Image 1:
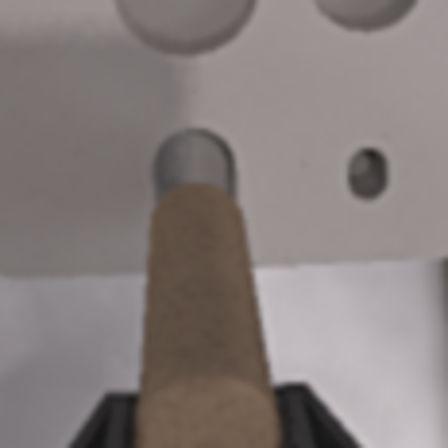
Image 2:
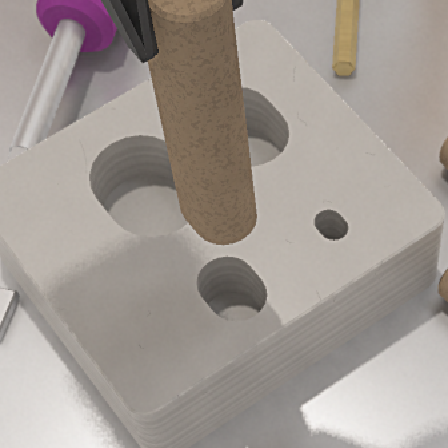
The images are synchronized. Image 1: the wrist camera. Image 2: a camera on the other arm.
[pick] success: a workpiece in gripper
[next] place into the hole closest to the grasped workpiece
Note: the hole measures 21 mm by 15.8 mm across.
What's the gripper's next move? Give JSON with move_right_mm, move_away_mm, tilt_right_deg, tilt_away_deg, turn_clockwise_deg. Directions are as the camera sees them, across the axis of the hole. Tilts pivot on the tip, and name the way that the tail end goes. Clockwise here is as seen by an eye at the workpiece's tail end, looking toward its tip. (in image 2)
{"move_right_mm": 0.0, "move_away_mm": 0.0, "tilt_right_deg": 0, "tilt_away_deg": 0, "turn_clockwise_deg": 0}
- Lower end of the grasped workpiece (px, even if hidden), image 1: (198, 242)
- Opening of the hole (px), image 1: (195, 182)
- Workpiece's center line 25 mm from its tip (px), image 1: (201, 301)
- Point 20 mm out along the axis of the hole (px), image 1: (196, 215)
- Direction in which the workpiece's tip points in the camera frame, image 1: [-0.05, -0.35, 0.94]
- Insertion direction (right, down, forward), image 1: [-0.05, -0.35, 0.94]
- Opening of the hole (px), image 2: (231, 288)
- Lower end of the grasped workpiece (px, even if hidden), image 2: (218, 212)
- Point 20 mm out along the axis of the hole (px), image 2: (224, 245)
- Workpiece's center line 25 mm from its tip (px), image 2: (206, 143)
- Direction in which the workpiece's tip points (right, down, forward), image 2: [0.03, 0.38, 0.93]
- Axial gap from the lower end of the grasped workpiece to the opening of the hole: 33.8 mm
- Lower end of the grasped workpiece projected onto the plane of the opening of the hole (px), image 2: (231, 288)
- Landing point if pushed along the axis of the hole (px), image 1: (195, 182)

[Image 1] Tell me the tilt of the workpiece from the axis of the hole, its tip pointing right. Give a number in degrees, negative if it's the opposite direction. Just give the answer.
0

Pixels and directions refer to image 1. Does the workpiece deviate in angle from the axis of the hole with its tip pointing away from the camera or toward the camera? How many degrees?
0°

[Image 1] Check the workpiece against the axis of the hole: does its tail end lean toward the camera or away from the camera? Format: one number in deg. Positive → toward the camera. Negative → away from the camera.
0
